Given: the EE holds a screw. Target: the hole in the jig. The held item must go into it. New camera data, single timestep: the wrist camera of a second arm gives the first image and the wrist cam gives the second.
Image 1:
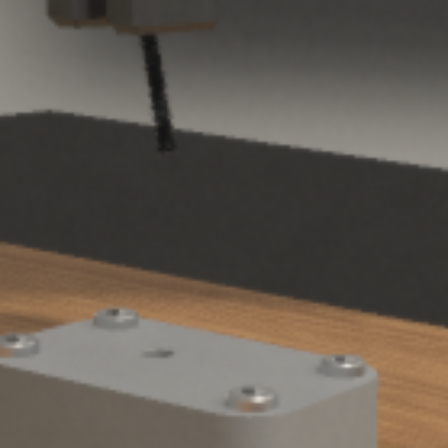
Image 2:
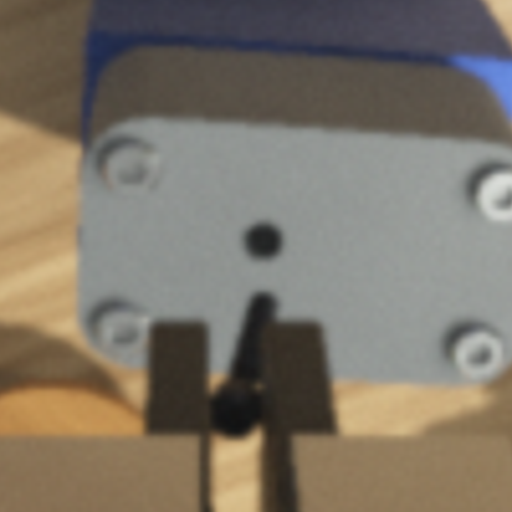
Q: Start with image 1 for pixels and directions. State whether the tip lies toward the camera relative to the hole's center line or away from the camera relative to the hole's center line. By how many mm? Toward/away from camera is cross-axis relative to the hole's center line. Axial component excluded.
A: Away, 5.0 mm
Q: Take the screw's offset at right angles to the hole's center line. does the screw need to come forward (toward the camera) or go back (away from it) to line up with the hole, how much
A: forward, 5.0 mm
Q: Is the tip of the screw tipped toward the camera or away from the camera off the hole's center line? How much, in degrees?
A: Toward, 6°
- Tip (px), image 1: (168, 154)
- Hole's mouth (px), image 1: (157, 353)
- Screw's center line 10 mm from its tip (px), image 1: (156, 80)
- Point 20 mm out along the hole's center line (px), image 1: (151, 211)
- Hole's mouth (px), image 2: (262, 242)
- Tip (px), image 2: (264, 304)
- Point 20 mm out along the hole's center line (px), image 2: (270, 323)
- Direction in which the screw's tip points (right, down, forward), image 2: [0.16, -0.52, 0.84]
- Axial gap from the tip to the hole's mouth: 27.1 mm
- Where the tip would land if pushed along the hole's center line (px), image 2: (253, 195)
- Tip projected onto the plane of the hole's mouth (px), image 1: (175, 343)
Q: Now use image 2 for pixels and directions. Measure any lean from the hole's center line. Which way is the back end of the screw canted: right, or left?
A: It's canted left.
